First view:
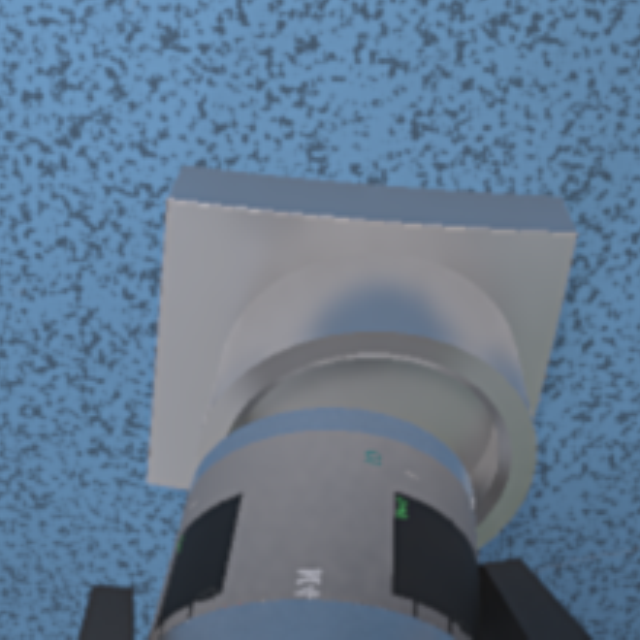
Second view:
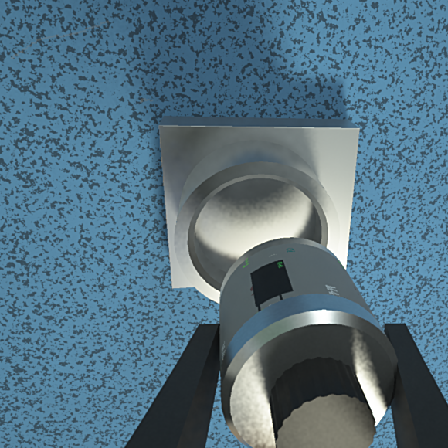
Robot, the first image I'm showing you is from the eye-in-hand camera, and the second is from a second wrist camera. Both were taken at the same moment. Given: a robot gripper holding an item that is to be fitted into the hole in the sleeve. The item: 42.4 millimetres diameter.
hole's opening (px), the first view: [366, 470]
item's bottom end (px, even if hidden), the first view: [331, 501]
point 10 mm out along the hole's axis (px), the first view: [365, 506]
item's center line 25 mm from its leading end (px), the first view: [318, 624]
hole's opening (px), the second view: [260, 241]
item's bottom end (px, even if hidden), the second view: [285, 295]
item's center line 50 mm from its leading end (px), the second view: [317, 404]
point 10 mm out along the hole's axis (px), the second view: [262, 254]
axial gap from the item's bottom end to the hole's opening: 21 mm
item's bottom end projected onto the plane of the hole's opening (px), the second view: [277, 263]
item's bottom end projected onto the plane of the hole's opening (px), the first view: [337, 424]

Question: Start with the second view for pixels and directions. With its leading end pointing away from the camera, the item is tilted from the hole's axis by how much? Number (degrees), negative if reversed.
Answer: 4

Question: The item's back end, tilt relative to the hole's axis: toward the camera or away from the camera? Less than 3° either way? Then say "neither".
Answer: toward

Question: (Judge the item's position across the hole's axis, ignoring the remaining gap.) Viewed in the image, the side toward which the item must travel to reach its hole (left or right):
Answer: Left

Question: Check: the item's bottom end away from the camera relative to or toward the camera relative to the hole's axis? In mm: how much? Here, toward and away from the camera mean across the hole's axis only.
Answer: away, 11 mm

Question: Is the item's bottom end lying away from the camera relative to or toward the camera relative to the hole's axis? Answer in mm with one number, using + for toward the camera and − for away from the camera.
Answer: -11
